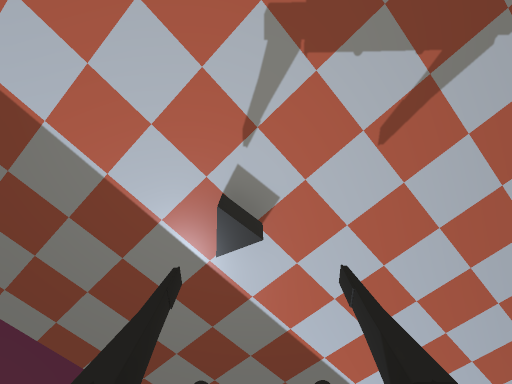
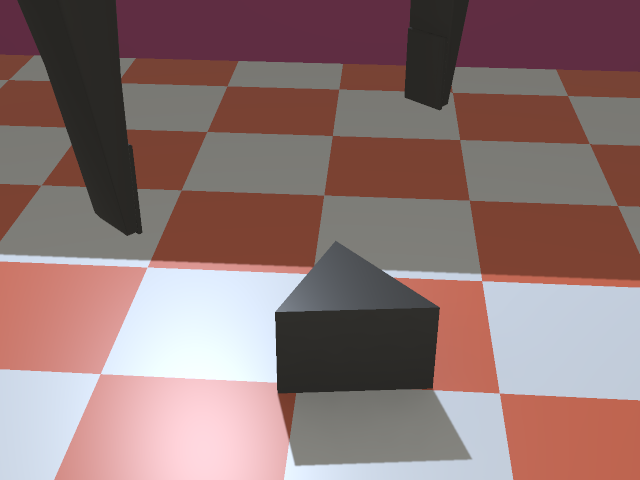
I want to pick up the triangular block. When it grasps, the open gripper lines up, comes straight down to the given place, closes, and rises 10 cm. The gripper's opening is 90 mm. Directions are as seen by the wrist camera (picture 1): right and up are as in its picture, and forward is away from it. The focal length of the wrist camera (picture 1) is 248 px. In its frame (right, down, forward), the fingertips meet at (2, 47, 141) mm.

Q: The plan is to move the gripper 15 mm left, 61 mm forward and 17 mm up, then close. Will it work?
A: Yes.

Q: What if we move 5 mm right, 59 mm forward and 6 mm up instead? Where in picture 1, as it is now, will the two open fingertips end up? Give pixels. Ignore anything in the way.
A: (208, 243) and (320, 242)

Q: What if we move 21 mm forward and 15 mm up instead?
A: (190, 241) and (328, 239)

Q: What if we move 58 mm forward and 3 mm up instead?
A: (202, 246) and (315, 245)

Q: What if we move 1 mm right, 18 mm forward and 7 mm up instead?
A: (190, 255) and (330, 253)
